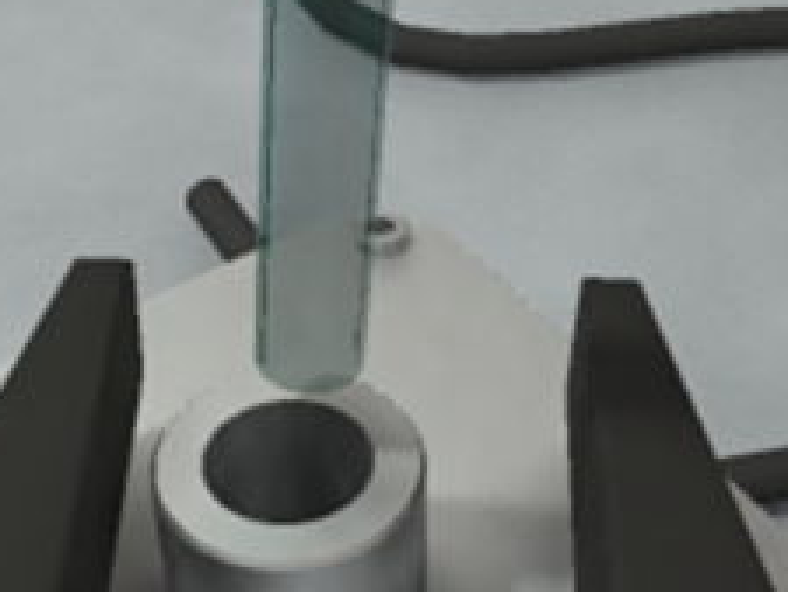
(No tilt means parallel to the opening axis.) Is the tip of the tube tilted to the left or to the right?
The tip is tilted to the left.

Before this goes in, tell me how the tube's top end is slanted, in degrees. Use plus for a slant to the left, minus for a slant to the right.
-5°

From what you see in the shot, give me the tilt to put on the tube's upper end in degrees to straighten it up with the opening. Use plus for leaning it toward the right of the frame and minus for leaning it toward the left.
-5°

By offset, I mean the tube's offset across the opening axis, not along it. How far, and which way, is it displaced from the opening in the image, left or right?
1.9 mm right

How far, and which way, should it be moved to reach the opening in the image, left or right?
1.9 mm left

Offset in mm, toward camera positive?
-5.2 mm
